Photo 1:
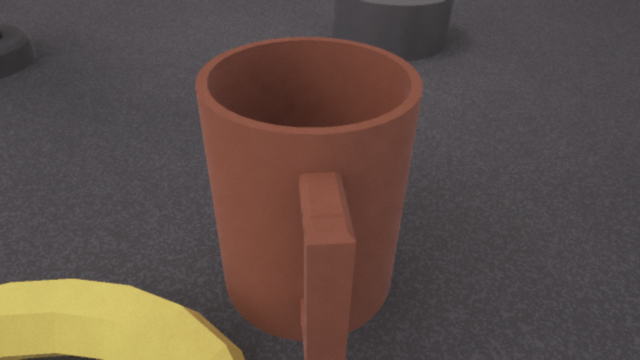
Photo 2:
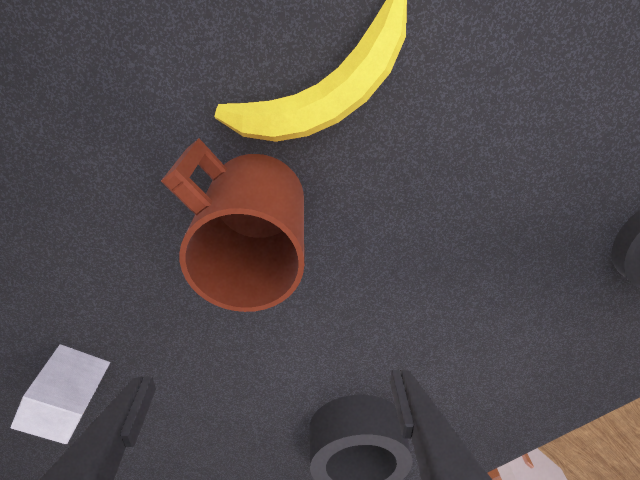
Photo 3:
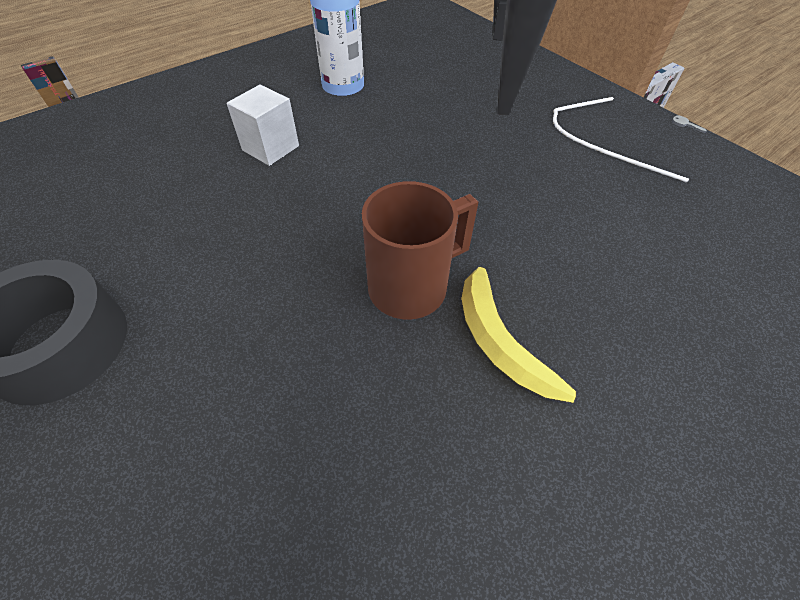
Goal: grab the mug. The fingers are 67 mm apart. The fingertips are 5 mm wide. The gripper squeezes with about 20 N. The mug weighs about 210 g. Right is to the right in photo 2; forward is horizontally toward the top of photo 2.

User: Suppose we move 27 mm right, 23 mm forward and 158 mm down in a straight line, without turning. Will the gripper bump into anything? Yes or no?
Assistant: No
